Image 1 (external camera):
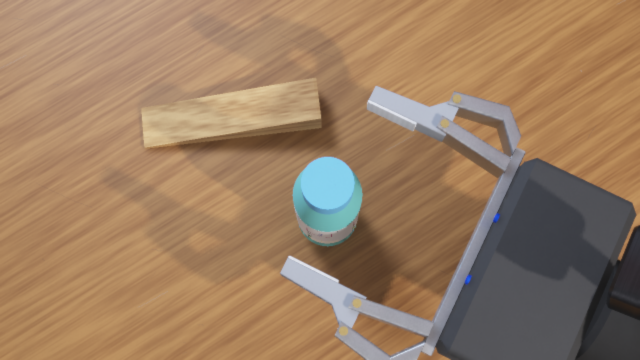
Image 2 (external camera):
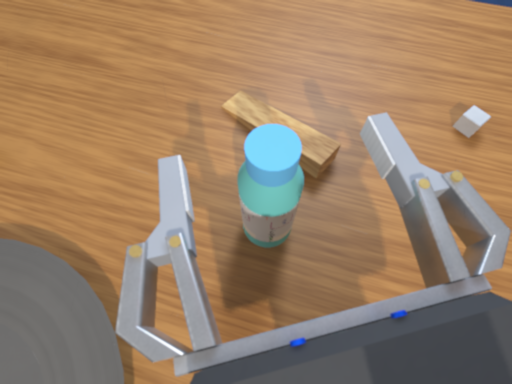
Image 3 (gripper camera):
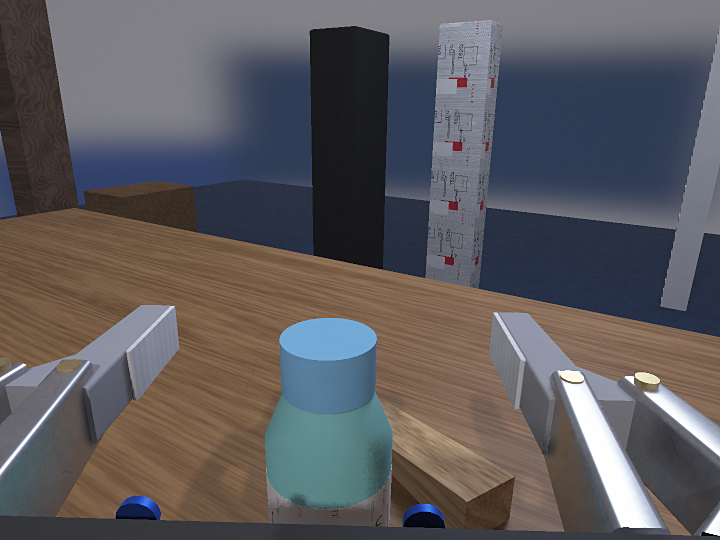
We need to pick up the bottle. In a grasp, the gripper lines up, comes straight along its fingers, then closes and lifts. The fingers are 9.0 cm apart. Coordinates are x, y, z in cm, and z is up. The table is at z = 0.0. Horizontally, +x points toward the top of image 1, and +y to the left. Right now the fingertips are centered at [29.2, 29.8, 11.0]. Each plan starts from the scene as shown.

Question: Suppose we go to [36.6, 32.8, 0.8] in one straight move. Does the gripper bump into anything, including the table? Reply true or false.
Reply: true

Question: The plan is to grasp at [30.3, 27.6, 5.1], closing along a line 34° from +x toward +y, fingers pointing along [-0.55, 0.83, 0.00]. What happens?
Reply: The fingers miss it, and close on air.
